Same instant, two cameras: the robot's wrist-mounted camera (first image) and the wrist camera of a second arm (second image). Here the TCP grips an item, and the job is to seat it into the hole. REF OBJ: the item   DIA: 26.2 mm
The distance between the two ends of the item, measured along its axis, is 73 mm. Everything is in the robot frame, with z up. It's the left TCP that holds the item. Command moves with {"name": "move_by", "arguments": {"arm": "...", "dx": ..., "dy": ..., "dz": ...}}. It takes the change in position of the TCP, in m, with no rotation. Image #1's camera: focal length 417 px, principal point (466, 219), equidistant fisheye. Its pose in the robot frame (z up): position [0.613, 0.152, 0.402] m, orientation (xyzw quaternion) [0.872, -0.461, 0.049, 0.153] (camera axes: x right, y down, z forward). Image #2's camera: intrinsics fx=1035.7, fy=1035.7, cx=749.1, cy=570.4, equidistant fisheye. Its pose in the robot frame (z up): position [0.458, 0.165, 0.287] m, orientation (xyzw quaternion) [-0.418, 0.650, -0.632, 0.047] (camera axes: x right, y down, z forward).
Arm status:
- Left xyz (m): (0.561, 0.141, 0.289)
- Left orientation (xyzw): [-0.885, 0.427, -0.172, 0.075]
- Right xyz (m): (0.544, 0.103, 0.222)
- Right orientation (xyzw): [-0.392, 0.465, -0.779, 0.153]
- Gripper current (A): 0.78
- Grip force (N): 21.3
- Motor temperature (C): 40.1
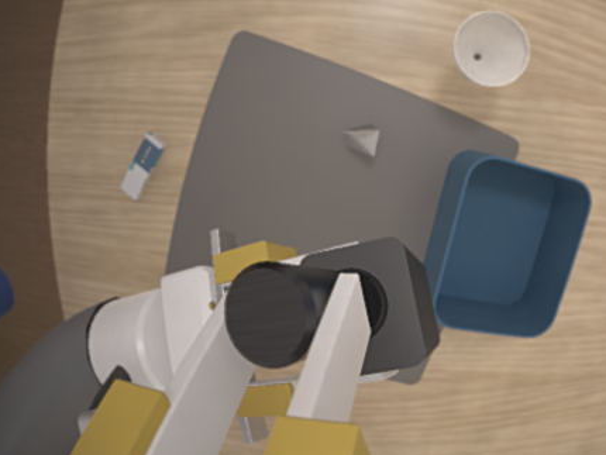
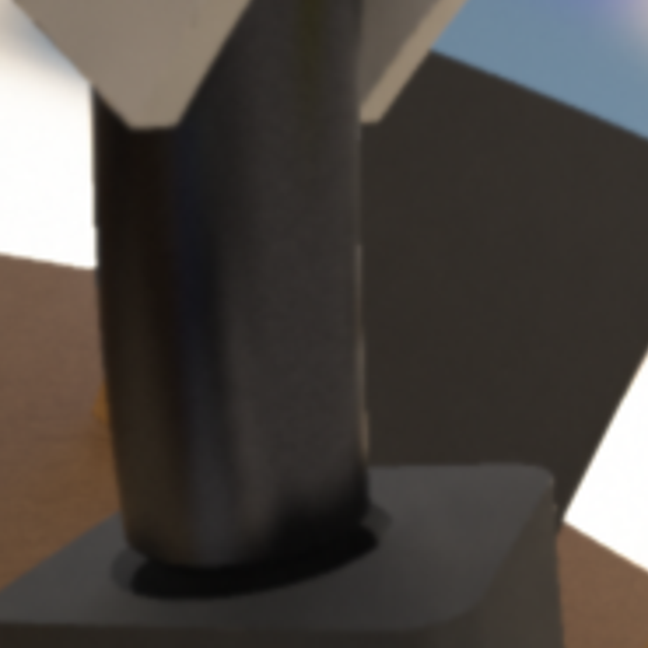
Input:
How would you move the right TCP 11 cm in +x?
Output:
{"name": "move_by", "arguments": {"arm": "right", "dx": 0.110, "dy": 0.000, "dz": 0.000}}
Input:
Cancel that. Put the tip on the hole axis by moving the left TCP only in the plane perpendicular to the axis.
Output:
{"name": "move_by", "arguments": {"arm": "left", "dx": 0.000, "dy": 0.000, "dz": 0.000}}
